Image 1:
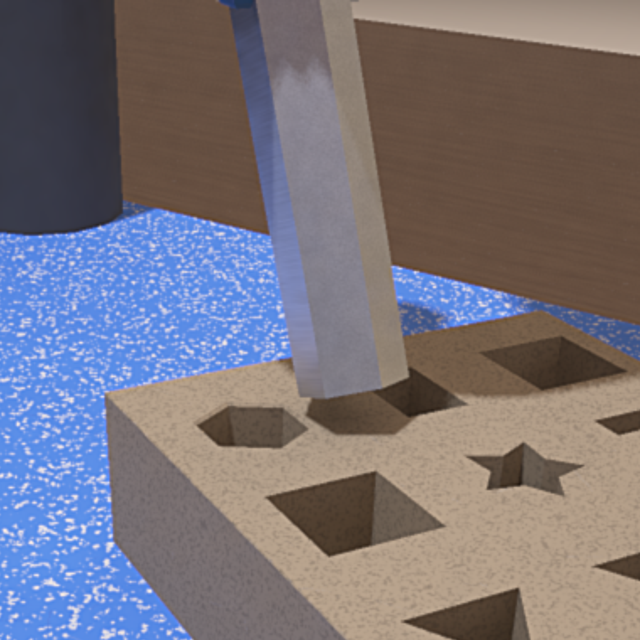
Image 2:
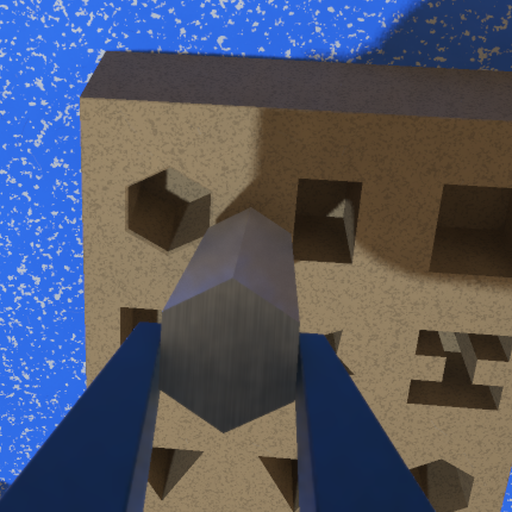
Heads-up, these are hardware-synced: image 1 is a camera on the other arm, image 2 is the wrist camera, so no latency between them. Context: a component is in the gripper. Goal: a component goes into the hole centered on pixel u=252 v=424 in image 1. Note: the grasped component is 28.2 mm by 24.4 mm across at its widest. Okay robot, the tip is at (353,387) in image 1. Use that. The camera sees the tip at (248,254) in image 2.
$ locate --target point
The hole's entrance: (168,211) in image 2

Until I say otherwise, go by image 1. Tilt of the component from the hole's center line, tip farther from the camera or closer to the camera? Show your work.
If it were straight, the component would be seen about 67° from end-on
It's seen about 83° from end-on
Its rear end leans 83 - 67 = 16° farther from the camera, so its tip points closer to the camera
Answer: closer

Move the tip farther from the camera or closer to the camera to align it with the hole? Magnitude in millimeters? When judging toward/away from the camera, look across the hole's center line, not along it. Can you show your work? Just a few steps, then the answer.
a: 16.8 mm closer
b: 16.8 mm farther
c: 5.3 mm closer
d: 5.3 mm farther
Image 1: tip at (353,387), hole at (252,424)
Image 2: tip at (248,254), hole at (168,211)
Let g be the gap along the axis, d the offset away from image 1's camera, and s the offset to the right in image 1
s ≈ 25.3 mm
In image 1 it looks 9.6 mm out along the axis: 0.91 g + 0.42 d - 0.02 s = 9.6
In image 2 it looks 7.4 mm out along the axis: 0.48 g - 0.83 d + 0.3 s = 7.4
Solving: g = 8.7 mm, d = 5.3 mm
Answer: c
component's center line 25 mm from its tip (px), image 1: (337,287)
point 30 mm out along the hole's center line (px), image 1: (253,310)
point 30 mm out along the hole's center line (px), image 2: (157,263)
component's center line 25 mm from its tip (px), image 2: (244,271)
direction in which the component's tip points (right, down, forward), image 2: [0.12, -0.06, 0.99]
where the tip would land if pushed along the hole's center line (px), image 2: (248,239)
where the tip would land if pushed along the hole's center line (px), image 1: (352,418)

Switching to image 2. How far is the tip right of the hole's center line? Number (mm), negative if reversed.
+25.1

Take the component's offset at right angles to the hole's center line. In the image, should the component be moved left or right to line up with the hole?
Left

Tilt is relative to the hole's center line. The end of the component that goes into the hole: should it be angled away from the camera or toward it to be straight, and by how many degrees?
Toward the camera, 20°

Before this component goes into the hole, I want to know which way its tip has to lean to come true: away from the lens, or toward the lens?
Toward the lens
